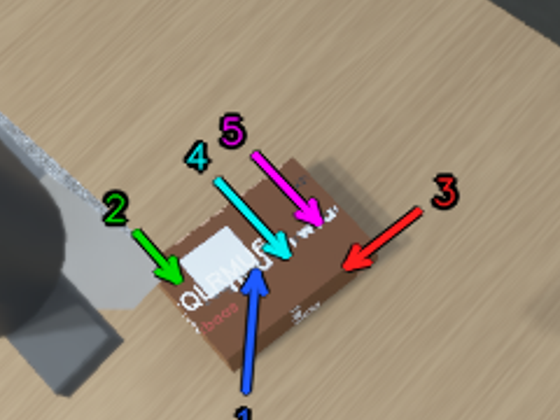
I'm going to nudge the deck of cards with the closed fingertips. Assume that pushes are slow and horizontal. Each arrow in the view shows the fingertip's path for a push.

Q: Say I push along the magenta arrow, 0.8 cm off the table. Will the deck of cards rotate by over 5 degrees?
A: Yes.
